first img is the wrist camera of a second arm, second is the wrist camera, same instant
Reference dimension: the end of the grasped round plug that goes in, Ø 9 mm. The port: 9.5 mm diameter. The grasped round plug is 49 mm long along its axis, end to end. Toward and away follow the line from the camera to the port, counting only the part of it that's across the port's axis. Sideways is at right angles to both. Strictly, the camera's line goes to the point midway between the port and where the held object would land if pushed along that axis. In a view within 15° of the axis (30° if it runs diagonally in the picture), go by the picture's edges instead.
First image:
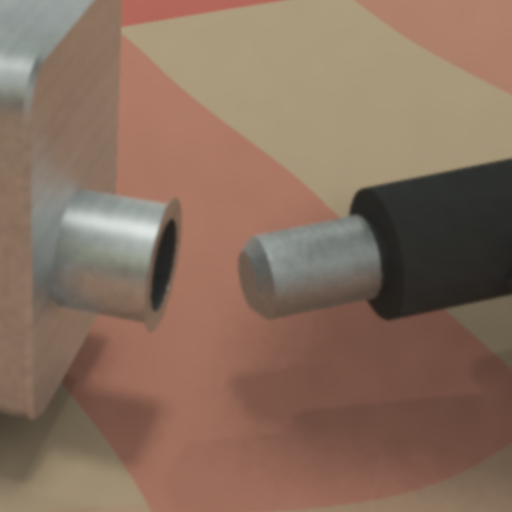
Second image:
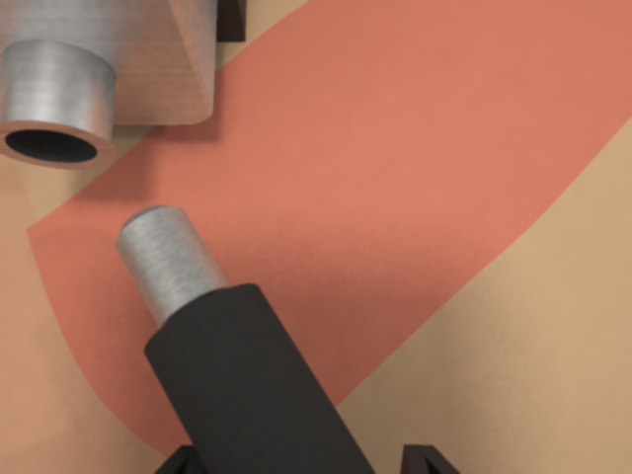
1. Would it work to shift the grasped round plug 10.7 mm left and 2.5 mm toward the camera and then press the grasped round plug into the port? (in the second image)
No. Tilt the grasped round plug's rear end 28° left and 18° away from the camera, pivoting on its leading end. Then make that move, and push it straight in.
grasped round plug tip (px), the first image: [247, 280]
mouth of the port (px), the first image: [163, 265]
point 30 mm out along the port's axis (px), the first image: [479, 323]
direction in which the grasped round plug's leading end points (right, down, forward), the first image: [-0.98, 0.20, -0.08]
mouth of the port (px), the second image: [52, 146]
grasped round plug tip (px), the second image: [146, 221]
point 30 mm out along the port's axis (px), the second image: [20, 432]
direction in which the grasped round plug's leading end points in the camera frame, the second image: [-0.54, -0.79, 0.29]
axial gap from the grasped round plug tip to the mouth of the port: 6.9 mm
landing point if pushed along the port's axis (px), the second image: [149, 166]
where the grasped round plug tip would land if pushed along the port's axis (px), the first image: [183, 268]

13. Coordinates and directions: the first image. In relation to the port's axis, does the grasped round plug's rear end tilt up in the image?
yes

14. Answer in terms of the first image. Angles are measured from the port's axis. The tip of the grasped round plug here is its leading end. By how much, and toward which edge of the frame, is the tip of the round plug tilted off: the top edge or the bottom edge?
22° toward the bottom edge
